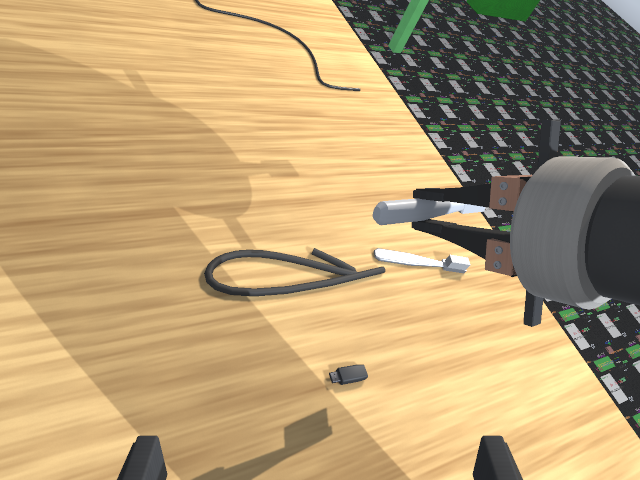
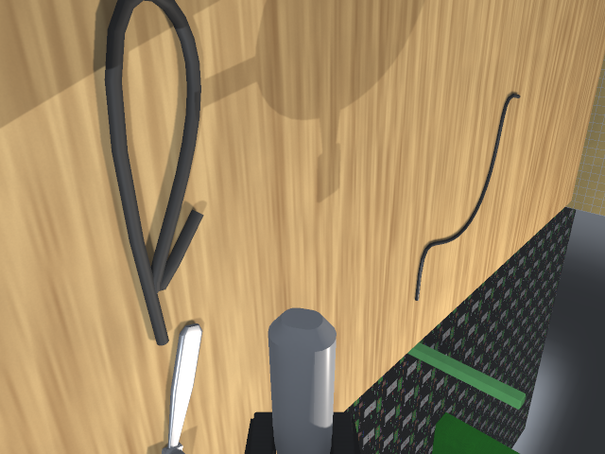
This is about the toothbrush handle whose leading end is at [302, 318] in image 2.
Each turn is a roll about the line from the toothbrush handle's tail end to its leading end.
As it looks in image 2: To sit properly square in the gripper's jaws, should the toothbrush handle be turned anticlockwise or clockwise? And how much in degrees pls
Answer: anticlockwise, 13.7°

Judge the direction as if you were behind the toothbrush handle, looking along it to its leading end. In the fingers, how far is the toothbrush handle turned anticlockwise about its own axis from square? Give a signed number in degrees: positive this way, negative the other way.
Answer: 13.7

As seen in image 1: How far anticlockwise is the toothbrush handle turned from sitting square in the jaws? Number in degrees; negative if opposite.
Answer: -13.7

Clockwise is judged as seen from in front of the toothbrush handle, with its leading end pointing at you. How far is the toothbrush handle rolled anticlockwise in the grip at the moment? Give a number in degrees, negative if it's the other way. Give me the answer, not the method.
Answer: -13.7
